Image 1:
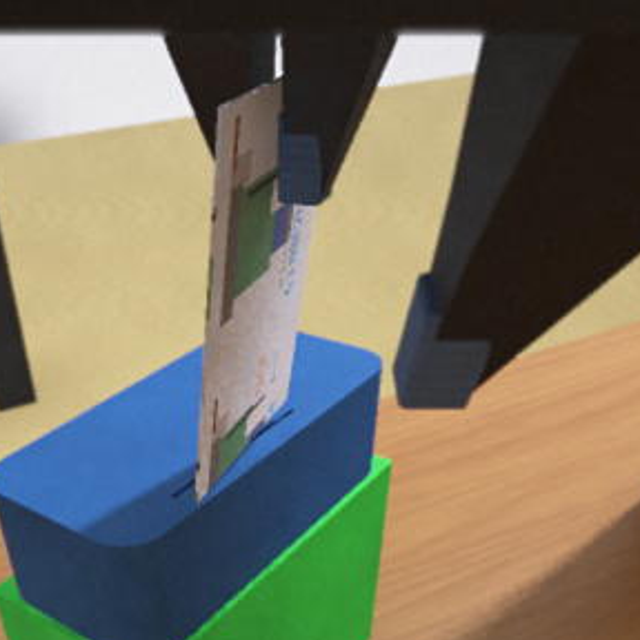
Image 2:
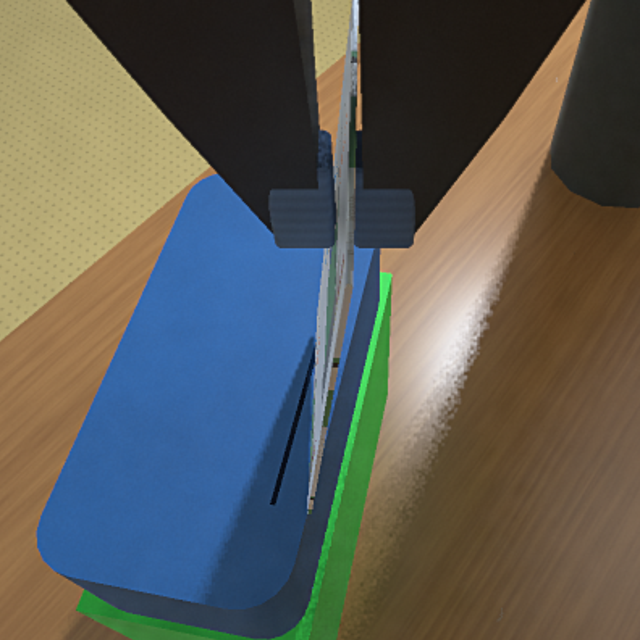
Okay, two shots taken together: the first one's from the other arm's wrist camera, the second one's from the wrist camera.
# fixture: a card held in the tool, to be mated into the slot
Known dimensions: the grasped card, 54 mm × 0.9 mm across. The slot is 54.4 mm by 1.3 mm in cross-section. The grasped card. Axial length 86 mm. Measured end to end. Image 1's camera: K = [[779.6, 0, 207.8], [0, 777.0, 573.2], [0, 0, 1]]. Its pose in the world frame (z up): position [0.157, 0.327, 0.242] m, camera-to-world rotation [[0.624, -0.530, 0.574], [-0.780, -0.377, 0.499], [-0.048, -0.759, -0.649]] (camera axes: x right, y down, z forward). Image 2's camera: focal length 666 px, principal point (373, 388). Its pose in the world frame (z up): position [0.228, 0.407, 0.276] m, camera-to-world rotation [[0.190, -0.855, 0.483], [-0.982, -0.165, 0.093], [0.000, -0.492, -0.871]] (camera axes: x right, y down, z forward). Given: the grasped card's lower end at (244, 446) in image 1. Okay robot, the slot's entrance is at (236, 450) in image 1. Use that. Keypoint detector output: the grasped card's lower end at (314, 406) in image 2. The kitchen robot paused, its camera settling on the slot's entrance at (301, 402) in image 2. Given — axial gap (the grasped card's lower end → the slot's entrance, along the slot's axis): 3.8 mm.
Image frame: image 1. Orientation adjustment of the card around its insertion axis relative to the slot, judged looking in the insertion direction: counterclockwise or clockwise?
clockwise
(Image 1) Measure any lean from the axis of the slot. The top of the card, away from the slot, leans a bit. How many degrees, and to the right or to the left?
6° to the right
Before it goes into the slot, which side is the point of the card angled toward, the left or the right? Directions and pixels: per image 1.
It's angled toward the left.
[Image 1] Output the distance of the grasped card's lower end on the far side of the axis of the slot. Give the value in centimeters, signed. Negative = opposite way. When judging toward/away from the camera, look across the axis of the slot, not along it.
-0.43
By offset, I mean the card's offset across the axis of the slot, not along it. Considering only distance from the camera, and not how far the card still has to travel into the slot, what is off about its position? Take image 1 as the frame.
It is too close to the camera
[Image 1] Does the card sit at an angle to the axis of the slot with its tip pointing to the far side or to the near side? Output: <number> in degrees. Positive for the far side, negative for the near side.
5
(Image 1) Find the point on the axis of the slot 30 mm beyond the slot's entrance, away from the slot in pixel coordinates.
(233, 346)
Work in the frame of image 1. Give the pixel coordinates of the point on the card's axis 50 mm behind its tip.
(265, 262)
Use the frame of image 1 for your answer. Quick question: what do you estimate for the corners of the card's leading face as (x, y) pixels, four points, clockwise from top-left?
(281, 401), (284, 401), (200, 500), (197, 499)
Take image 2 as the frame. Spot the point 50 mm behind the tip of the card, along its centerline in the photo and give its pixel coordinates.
(331, 282)
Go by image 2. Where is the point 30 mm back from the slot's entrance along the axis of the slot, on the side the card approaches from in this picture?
(287, 335)
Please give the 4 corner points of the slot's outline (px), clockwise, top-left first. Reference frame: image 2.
(322, 317), (327, 318), (276, 501), (271, 500)
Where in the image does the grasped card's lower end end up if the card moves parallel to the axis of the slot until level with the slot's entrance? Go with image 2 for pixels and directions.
(315, 413)
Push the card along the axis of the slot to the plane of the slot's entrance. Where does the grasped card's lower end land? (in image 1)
(244, 459)
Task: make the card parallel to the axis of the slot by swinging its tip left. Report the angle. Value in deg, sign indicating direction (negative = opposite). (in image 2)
-7
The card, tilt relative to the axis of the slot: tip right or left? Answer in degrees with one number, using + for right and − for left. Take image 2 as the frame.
-7
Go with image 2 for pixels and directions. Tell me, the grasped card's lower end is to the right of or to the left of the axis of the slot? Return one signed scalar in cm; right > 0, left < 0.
0.30
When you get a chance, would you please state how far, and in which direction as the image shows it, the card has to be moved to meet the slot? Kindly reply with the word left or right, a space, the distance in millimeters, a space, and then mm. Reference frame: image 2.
left 3.0 mm
